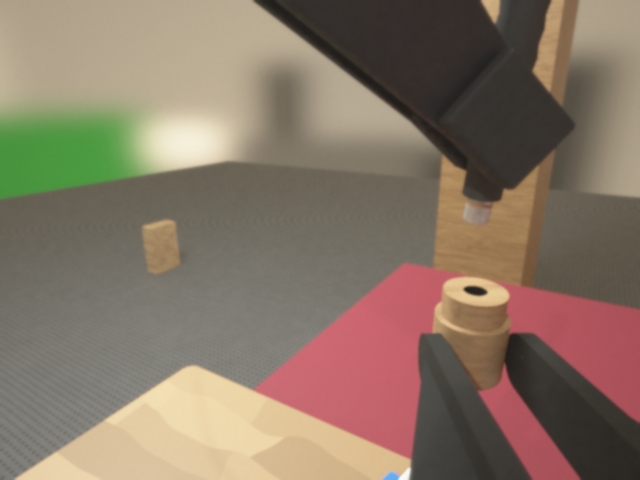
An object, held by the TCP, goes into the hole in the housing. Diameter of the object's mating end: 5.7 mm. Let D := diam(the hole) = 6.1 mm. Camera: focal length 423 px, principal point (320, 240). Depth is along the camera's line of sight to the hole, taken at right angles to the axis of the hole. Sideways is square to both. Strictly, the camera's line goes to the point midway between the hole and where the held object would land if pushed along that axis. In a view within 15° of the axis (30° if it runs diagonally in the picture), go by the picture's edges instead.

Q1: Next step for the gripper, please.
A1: Swing the object's back end 5 deg to the left and 5 deg further from the camera, pivoting on its leading end. Shift the object 2.0 mm to the right and 4.2 mm further from the camera. Then guide it straight in.
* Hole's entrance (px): (475, 290)
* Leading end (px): (476, 219)
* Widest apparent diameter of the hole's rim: 25 px
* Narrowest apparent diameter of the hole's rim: 10 px
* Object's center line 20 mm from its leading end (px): (495, 133)
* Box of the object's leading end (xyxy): [463, 214, 489, 225]
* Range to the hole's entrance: 11.7 cm
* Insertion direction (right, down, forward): [0.01, 0.94, 0.35]
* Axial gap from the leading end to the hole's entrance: 20.2 mm
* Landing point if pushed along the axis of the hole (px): (466, 296)
